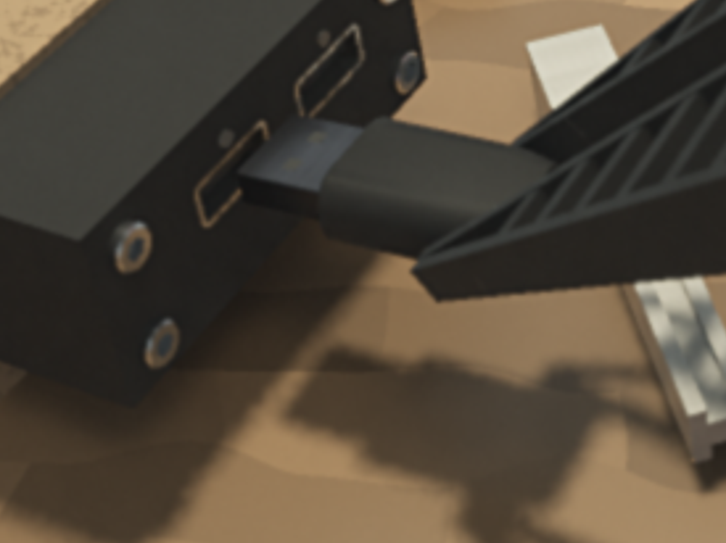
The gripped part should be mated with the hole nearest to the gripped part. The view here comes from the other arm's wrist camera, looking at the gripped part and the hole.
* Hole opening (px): (234,173)
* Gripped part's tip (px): (267,157)
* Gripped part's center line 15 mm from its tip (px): (377,182)
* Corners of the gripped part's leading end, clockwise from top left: (291,112), (298,142), (241,203), (234,172)
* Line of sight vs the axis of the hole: 56 deg
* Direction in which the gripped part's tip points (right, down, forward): [-0.91, -0.14, 0.40]
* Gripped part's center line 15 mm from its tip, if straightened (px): (374,187)
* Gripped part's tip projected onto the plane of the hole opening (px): (243,150)
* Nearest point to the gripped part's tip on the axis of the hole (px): (257,180)
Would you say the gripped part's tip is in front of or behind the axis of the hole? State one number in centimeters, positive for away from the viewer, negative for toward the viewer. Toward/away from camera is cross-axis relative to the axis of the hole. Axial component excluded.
+0.04
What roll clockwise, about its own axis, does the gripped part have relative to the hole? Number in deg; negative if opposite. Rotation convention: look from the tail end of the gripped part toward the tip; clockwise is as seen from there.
+3
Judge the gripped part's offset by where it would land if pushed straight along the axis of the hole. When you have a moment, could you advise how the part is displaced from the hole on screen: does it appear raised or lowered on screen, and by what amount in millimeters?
Raised, 2.9 mm
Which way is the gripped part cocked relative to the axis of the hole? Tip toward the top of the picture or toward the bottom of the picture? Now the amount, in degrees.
2 deg down
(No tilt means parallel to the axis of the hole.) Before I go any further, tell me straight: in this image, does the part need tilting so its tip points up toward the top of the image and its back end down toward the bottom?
Yes
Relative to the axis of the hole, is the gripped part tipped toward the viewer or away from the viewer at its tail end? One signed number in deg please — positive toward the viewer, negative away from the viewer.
-1
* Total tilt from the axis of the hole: 3 deg
